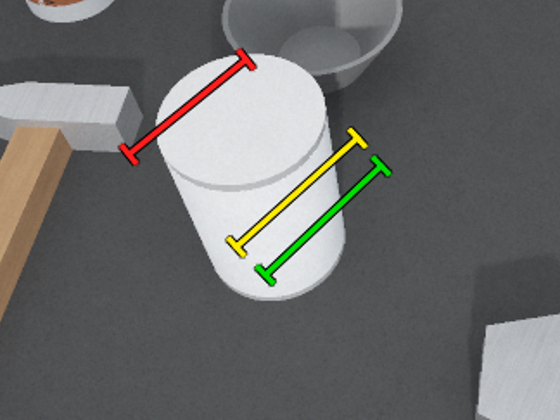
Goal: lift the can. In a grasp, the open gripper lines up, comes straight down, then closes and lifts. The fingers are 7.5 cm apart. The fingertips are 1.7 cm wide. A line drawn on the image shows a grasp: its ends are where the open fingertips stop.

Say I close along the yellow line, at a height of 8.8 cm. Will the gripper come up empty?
Yes
